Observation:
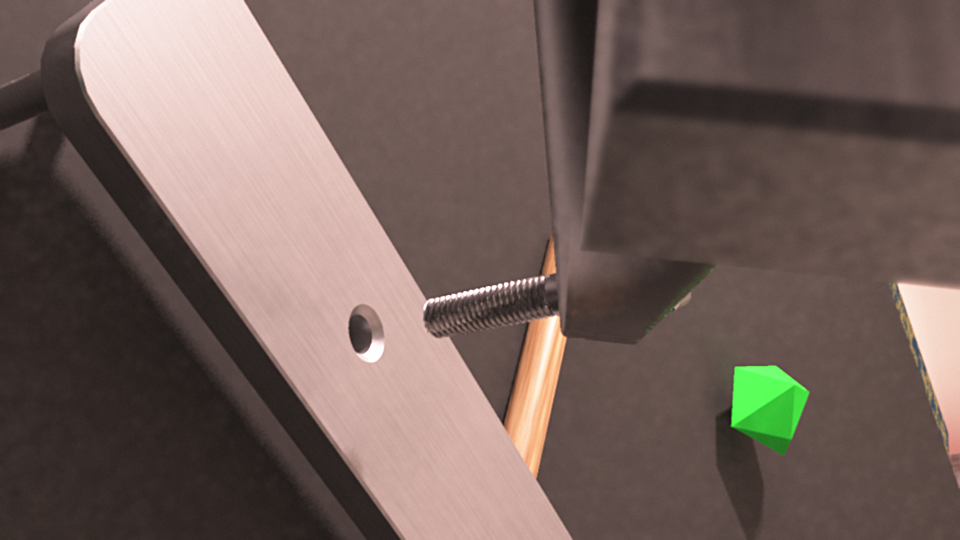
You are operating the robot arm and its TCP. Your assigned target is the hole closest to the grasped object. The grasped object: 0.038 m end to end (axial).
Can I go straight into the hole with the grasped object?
Yes. It's lined up and straight, so slide it straight in.
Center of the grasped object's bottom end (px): (433, 319)
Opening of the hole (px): (366, 332)
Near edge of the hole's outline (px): (354, 335)
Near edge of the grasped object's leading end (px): (422, 321)
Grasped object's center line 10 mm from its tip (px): (491, 307)
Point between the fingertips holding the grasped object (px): (601, 287)
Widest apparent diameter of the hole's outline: 41 px
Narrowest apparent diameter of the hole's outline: 24 px
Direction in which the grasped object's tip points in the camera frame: [-0.85, 0.19, 0.49]
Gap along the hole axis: 12.1 mm
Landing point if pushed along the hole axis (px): (366, 332)
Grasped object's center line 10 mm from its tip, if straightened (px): (491, 307)
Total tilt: 0°
